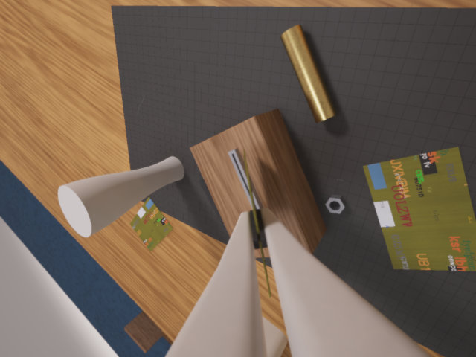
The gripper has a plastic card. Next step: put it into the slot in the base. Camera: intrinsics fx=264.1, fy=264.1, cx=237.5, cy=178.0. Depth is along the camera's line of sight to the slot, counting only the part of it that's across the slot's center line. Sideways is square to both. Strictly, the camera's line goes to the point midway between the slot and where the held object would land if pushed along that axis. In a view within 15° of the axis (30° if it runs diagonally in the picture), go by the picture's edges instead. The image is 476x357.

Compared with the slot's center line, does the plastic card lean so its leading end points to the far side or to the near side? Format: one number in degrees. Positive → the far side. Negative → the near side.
+31

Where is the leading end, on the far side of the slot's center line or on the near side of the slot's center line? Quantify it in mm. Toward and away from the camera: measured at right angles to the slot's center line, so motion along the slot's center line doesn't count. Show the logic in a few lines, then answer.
Leading end at (250,185), slot at (246,187)
Gap along the axis ≈ 4.8 mm
Pushed straight in, it lands at (253,183)
Its miss has a component of 8.2 px to the near side
Scale that way ≈ 1.04 px/mm
Offset = 8.2 / 1.04 = 7.9 mm
Answer: 7.9 mm to the near side

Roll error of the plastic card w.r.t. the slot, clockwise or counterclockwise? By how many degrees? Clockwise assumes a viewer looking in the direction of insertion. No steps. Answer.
14° clockwise
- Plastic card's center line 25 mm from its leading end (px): (252,196)
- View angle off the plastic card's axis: 16°
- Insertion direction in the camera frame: [0.54, -0.34, 0.77]
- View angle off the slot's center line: 39°
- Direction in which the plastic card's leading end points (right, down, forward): [0.00, -0.25, 0.97]
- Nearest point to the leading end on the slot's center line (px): (243,189)
